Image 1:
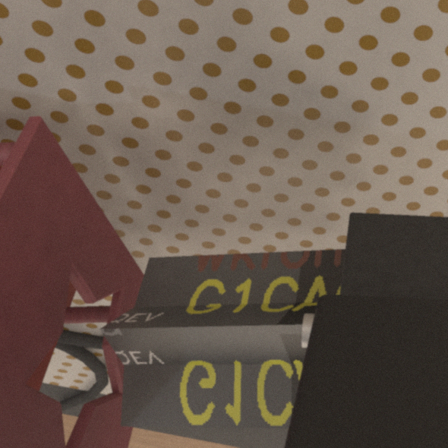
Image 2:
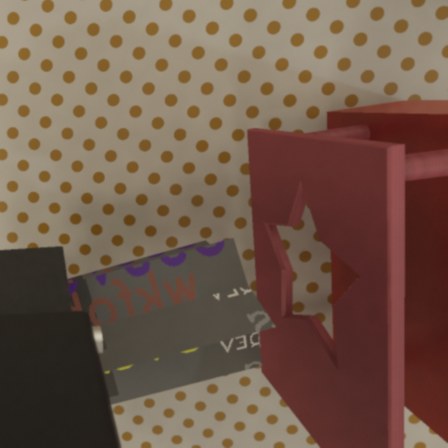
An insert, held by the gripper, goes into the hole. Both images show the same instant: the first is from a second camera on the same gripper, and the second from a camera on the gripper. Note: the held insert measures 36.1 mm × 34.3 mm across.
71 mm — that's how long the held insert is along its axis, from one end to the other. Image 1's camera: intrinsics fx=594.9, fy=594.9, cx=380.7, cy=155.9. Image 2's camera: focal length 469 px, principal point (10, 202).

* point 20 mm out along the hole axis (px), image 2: (223, 280)
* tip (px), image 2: (237, 294)
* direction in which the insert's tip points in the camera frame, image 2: [0.96, -0.28, -0.07]
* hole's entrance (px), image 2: (304, 271)

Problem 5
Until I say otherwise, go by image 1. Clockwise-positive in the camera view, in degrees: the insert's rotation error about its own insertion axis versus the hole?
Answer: 18°
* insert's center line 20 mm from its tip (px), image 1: (231, 339)
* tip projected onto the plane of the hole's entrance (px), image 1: (80, 342)
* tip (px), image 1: (149, 340)

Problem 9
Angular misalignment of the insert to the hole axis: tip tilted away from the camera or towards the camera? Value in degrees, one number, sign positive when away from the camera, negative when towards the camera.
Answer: 9

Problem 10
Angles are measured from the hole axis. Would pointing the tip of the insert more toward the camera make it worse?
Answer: No
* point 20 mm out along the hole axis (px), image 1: (171, 354)
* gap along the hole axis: 16 mm

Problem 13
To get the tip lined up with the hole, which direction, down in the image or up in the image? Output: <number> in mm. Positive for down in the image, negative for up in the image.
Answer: 3

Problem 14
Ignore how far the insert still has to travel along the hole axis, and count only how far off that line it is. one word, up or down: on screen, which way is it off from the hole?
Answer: up
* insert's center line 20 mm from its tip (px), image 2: (163, 314)
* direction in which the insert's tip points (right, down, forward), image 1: [-0.98, 0.07, 0.18]
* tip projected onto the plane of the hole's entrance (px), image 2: (302, 287)
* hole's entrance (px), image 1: (87, 356)

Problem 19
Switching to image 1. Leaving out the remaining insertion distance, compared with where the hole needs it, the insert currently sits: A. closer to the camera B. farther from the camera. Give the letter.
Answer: A

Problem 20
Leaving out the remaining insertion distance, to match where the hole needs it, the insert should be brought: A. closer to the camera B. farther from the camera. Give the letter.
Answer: B
